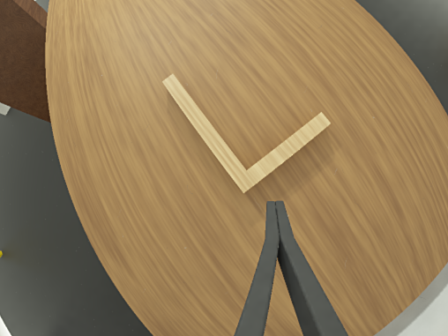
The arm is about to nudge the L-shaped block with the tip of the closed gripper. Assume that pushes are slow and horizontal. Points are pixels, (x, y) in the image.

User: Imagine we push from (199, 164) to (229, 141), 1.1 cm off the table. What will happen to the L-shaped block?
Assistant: It slides along with almost no turn.
